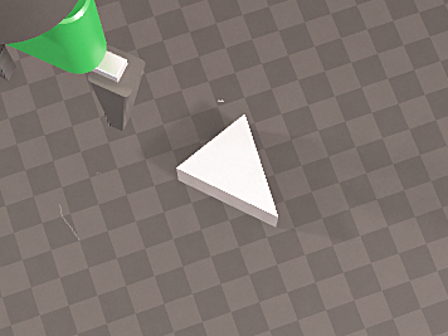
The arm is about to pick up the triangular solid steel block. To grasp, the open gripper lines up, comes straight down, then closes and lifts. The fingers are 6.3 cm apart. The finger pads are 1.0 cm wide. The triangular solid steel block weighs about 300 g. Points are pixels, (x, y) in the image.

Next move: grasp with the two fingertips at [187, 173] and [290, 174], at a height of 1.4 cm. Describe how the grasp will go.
A finger hits the triangular solid steel block on the way in.
